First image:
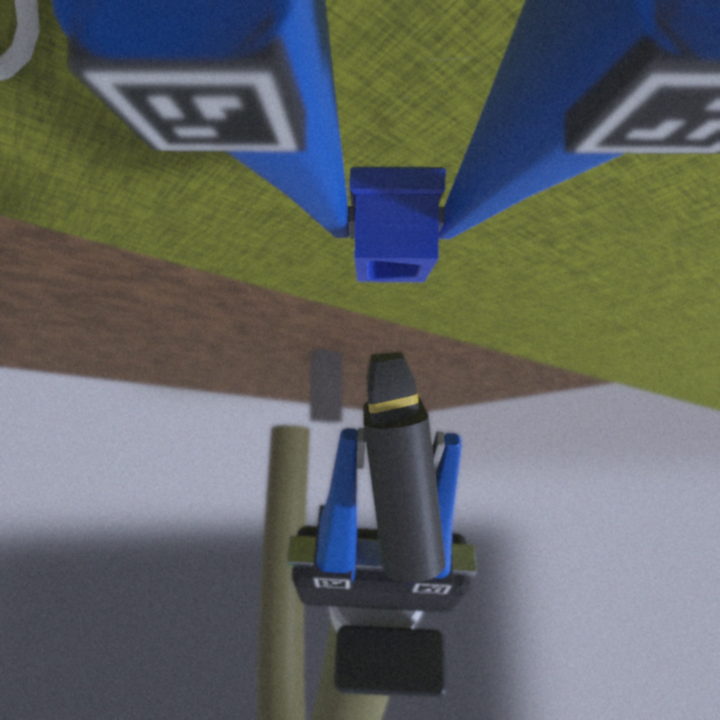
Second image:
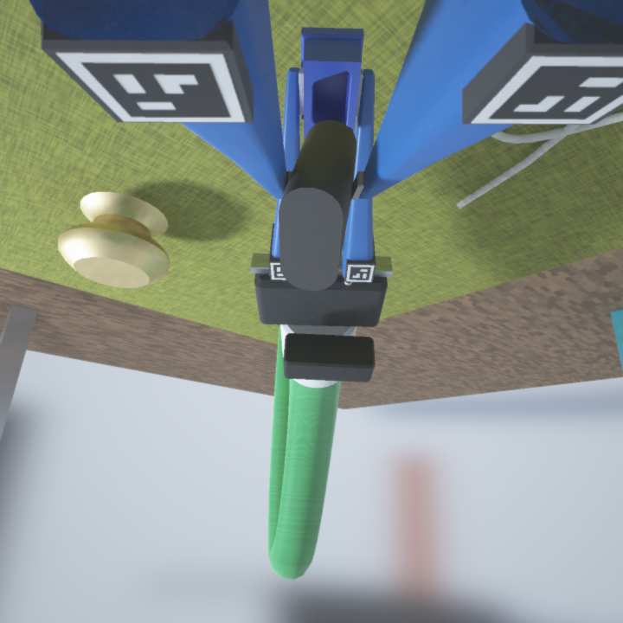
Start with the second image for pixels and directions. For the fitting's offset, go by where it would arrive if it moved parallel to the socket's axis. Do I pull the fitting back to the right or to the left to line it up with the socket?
left

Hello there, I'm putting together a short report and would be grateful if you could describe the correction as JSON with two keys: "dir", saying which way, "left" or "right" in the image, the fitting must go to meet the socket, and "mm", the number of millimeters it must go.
{"dir": "left", "mm": 1}

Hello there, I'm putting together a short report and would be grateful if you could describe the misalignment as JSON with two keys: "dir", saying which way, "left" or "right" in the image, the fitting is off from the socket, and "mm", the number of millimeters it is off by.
{"dir": "right", "mm": 1}

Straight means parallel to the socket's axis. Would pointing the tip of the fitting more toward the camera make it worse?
No

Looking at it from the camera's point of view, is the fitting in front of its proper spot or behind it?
behind

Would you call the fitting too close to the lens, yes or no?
No

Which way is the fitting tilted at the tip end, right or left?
Right

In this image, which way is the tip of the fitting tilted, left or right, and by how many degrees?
Right, 7.4 degrees
